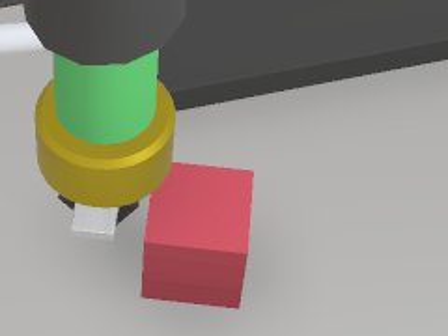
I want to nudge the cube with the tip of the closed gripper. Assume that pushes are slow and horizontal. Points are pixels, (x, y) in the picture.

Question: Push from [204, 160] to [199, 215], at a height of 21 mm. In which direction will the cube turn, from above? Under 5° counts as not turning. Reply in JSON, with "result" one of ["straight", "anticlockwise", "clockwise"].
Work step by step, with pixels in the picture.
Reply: In the picture, it goes mostly down.
The center of mass is at [197, 234]. Projected to the push's height, it's at [196, 238].
The push's line passes through the center of mass.
Pushing down, through the center of mass, slides it with almost no turn.
Answer: {"result": "straight"}
